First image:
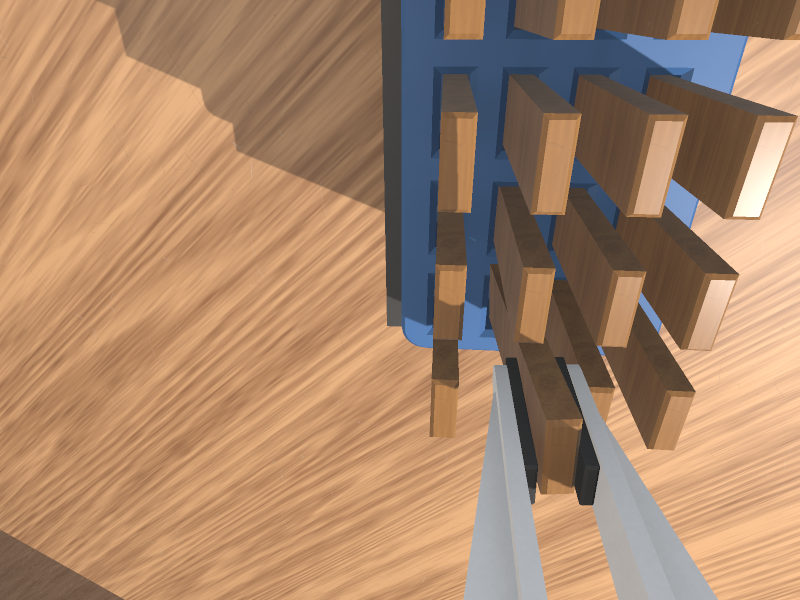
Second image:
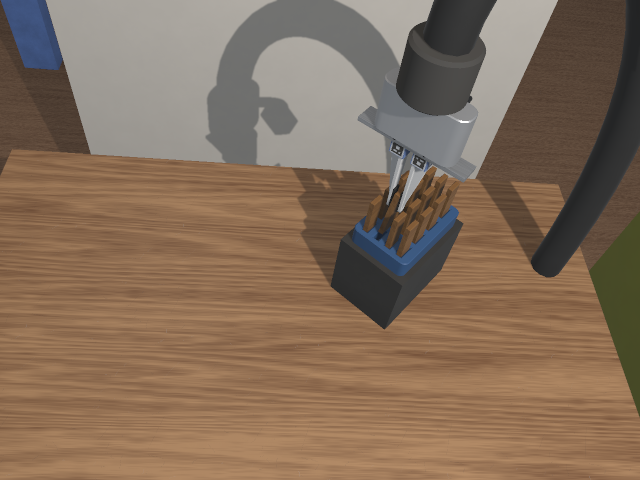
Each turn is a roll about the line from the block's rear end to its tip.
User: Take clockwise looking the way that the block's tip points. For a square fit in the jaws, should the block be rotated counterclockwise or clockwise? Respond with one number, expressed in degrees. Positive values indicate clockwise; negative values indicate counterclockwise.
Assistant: 0
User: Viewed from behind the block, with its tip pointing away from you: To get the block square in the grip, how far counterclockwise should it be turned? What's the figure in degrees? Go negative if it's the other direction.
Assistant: 0
